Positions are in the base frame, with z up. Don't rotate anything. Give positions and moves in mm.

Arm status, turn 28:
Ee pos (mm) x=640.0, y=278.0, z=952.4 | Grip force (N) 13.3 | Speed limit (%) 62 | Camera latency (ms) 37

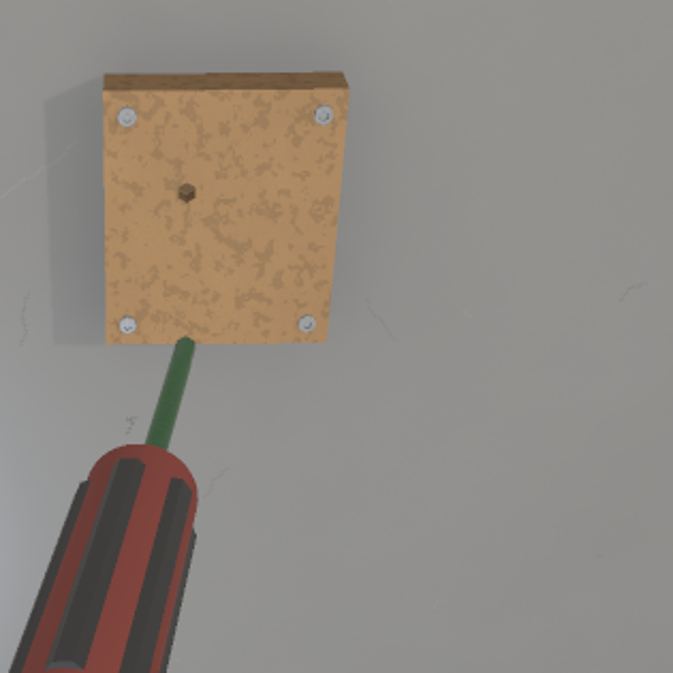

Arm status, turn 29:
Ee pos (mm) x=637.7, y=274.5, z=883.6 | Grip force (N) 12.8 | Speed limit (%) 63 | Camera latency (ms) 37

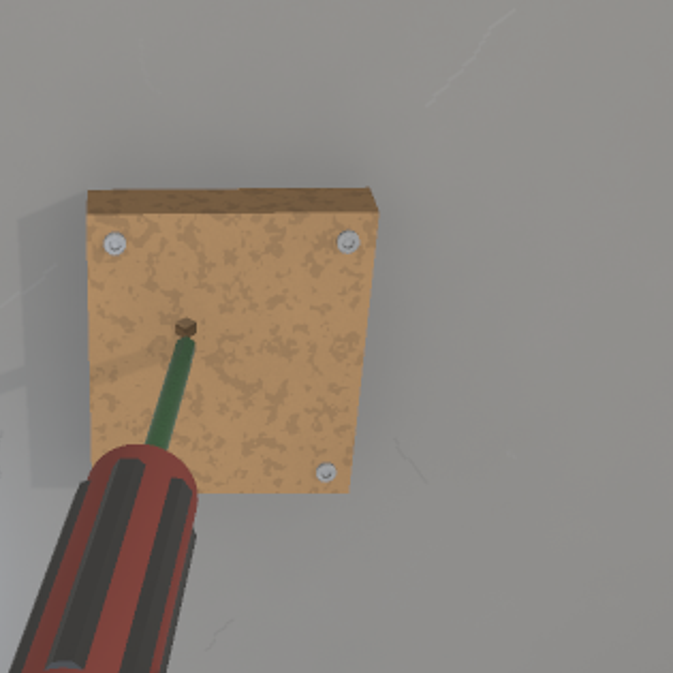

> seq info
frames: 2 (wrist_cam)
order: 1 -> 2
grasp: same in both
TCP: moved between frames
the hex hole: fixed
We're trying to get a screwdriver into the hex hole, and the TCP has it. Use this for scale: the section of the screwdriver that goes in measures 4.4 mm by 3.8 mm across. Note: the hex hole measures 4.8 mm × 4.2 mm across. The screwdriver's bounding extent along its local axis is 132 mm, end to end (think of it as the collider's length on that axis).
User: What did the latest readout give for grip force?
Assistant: 12.8 N

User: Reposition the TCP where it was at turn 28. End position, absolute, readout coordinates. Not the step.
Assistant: x=640.0, y=278.0, z=952.4

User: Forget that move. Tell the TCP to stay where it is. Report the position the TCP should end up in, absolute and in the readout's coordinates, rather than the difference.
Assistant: x=637.7, y=274.5, z=883.6
